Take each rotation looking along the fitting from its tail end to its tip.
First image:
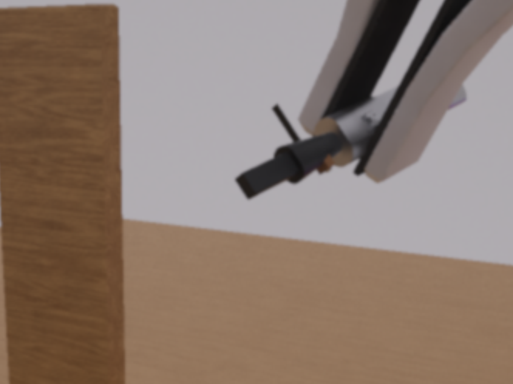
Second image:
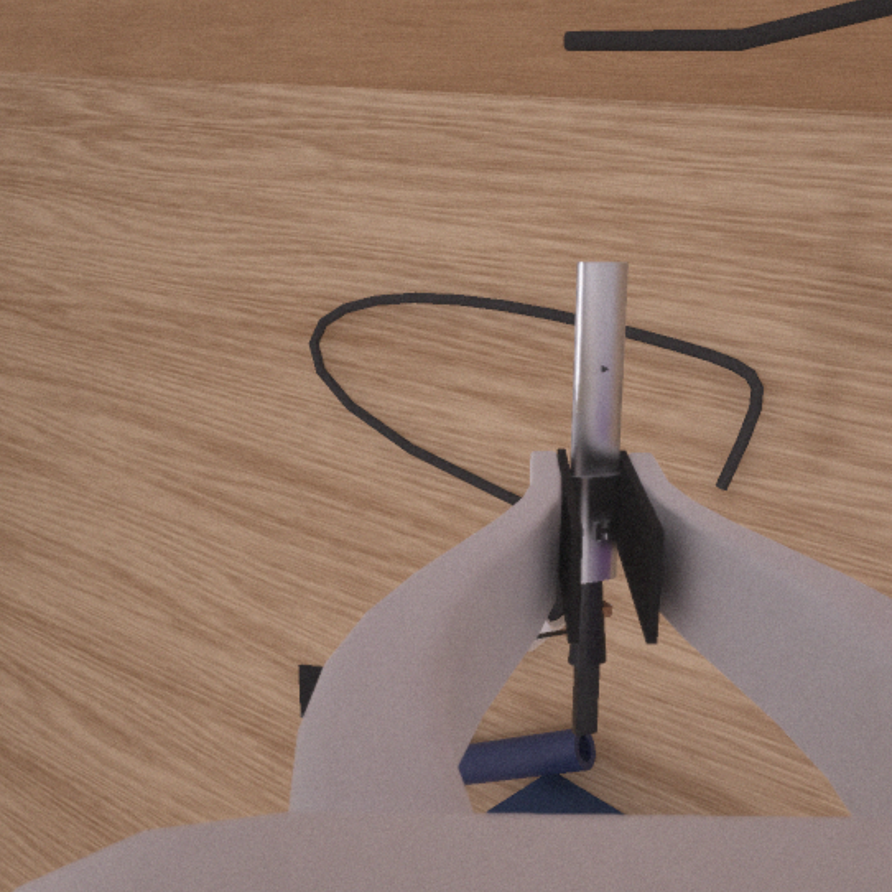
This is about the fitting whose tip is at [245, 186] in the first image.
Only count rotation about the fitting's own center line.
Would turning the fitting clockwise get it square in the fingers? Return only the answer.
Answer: Yes
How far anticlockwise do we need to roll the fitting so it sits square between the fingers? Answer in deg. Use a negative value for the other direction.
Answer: -23.2
